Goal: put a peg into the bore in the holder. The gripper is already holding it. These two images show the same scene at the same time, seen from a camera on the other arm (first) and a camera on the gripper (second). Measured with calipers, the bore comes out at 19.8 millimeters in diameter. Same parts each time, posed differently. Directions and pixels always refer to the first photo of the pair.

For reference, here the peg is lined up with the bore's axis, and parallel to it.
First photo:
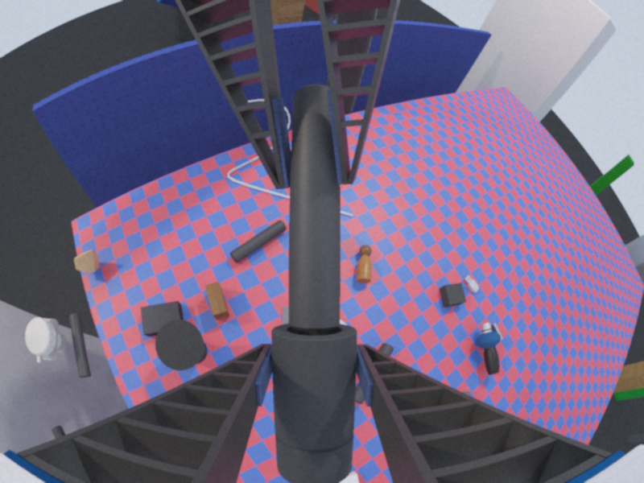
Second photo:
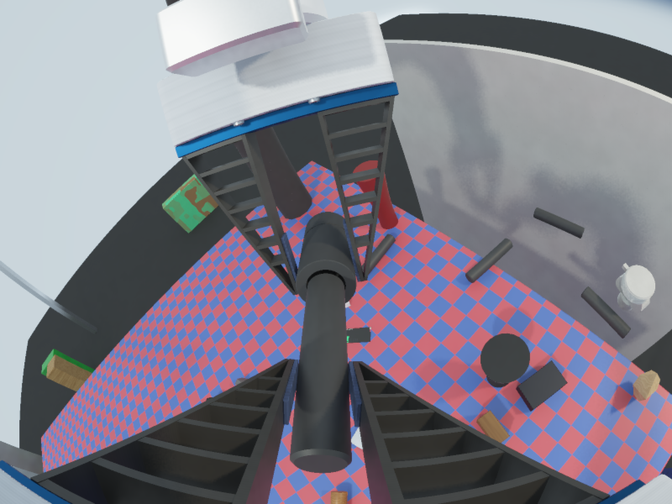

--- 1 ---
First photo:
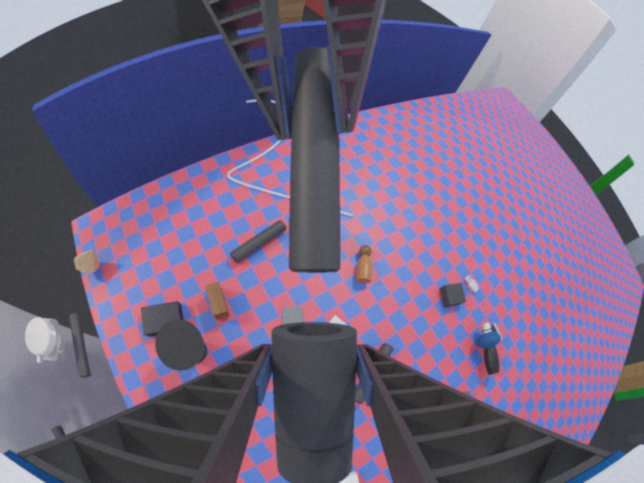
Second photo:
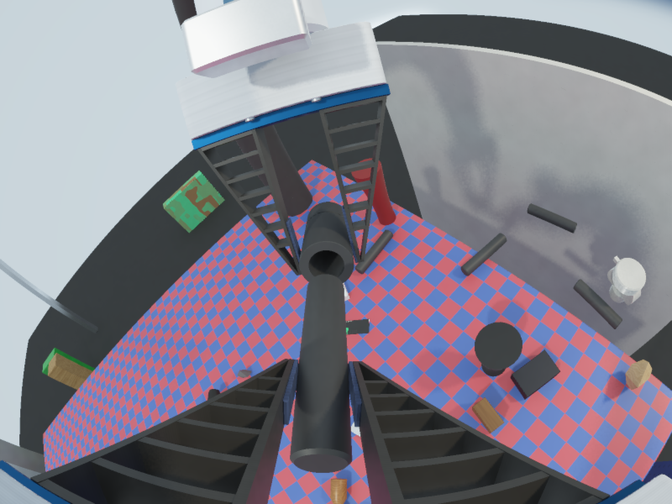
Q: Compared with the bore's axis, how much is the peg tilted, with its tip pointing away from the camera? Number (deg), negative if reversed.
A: 0

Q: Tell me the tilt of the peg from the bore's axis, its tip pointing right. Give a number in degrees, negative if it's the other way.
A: 0

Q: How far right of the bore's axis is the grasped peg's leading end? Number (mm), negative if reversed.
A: 0
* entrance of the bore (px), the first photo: (314, 329)
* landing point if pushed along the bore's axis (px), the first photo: (314, 329)
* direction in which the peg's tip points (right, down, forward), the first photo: [0.00, 1.00, -0.08]

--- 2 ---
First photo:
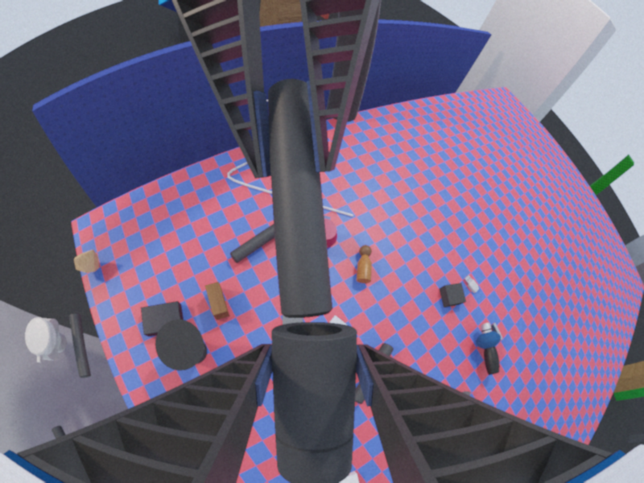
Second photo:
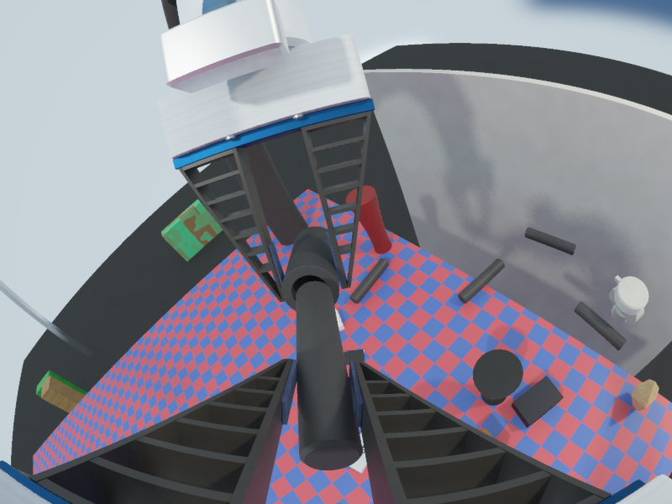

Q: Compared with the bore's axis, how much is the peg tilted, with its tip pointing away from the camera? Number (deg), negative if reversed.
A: -2

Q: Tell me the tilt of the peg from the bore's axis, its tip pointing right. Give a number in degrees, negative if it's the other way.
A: 5

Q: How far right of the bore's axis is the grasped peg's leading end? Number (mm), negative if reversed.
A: -2
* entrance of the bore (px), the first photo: (314, 329)
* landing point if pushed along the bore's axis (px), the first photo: (307, 329)
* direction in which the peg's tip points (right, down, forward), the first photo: [0.09, 0.99, -0.11]

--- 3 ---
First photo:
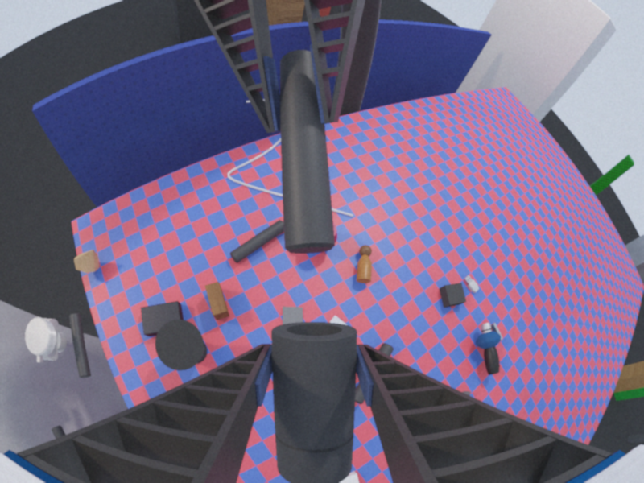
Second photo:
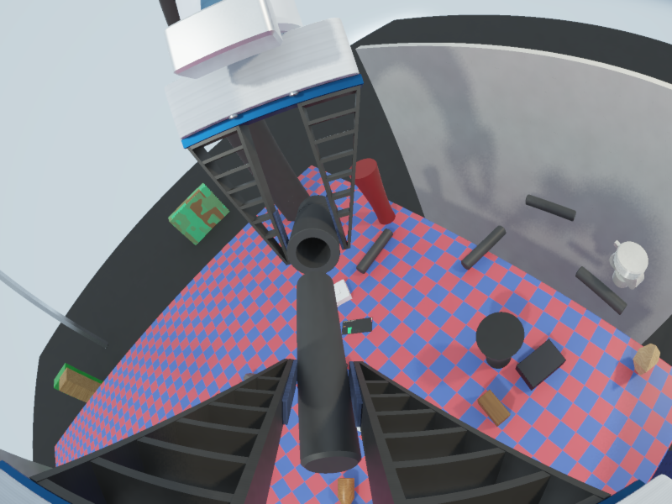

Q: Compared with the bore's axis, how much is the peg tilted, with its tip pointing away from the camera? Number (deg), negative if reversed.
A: -5

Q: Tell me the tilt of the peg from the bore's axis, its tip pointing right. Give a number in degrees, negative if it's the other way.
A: 4

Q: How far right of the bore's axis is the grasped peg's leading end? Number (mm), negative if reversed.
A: -2
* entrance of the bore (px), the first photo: (314, 329)
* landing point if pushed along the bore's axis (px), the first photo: (309, 327)
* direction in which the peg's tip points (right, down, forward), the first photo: [0.07, 0.98, -0.16]
